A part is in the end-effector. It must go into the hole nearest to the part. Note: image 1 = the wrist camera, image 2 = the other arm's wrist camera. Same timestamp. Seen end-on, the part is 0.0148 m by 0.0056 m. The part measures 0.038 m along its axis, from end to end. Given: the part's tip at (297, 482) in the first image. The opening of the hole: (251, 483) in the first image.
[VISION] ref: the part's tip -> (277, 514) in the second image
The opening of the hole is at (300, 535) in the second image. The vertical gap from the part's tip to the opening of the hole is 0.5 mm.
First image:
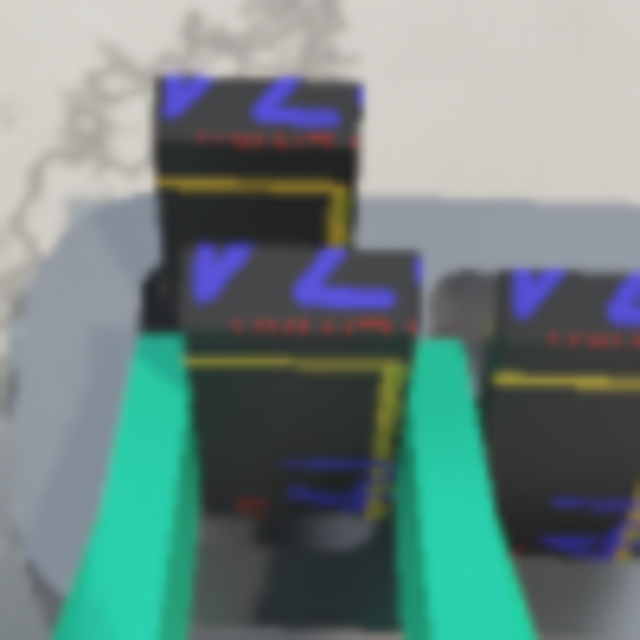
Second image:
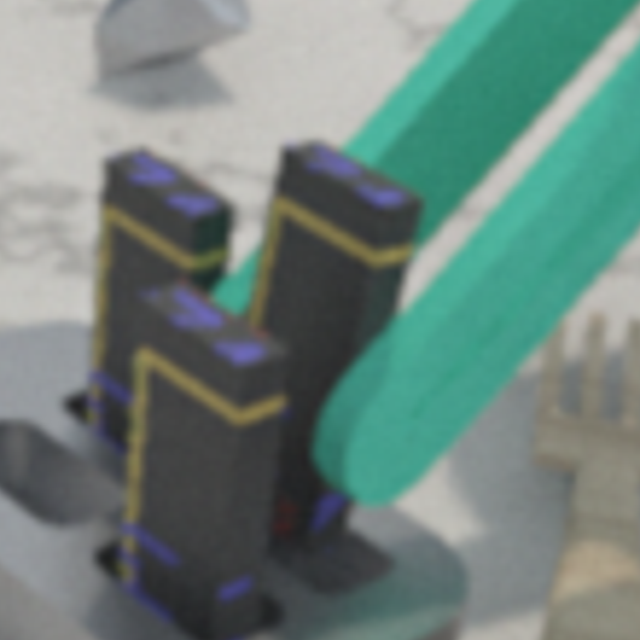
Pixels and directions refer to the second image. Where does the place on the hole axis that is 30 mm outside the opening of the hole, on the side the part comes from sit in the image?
(333, 277)
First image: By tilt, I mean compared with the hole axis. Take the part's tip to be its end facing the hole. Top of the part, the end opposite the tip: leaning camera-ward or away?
Camera-ward
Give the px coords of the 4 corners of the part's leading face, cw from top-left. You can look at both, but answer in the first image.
(205, 447), (390, 450), (390, 517), (203, 514)
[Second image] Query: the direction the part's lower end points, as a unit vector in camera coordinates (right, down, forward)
[-0.23, 0.85, 0.47]
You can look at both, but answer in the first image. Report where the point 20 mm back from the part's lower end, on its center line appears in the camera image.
(298, 393)
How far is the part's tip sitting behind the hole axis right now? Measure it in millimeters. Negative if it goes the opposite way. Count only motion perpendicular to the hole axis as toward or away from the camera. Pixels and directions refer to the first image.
-0.2
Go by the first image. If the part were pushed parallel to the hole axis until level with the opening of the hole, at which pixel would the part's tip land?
(297, 485)
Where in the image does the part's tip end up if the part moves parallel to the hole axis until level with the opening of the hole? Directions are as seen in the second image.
(277, 518)
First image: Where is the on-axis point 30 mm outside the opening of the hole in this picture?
(247, 291)
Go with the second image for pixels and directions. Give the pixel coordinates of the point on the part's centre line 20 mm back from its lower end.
(315, 341)
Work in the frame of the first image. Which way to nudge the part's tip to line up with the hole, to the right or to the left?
Left
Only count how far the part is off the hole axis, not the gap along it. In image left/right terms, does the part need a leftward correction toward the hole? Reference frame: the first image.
Yes
